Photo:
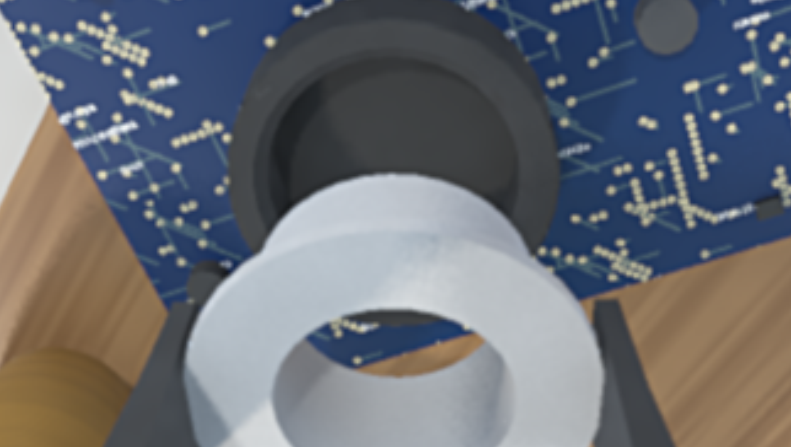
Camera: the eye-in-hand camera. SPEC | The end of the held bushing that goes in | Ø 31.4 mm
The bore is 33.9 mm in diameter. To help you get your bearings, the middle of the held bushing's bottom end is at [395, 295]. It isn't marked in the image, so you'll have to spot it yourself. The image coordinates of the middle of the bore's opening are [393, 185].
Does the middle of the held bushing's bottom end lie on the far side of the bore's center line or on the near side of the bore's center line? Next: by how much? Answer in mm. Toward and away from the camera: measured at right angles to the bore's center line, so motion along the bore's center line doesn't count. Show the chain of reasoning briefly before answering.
Leading end at [395, 295], bore at [393, 185]
Gap along the axis ≈ 29.5 mm
Pushed straight in, it lands at [401, 184]
Its miss has a component of 1.8 px to the near side
Scale that way ≈ 6.91 px/mm
Offset = 1.8 / 6.91 = 0.3 mm
Answer: near side, 0.3 mm
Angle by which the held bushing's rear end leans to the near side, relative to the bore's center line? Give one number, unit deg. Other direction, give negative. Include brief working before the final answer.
Leading end at [395, 295]
10 mm back along its center line: [395, 352]
If it were straight, that would be at [393, 342]
The difference has a component of 10.0 px to the far side
At about 7.97 px/mm, that's 10.0 / 7.97 = 1.3 mm
Its rear end leans asin(1.3 / 10) = 7° that way, so its leading end points to the near side
Answer: -7
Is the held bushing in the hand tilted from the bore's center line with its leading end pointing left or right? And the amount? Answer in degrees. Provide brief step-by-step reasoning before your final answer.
Leading end at [395, 295]
10 mm back along its center line: [395, 352]
If it were straight, that would be at [393, 342]
The difference has a component of 1.9 px right
At about 9.45 px/mm, that's 1.9 / 9.45 = 0.2 mm
Its rear end leans asin(0.2 / 10) = 1° that way, so its leading end points left
Answer: left, 1°
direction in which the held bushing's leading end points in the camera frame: [-0.01, -0.66, 0.75]
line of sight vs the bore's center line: 25°
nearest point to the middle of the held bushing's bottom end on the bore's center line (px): [386, 296]
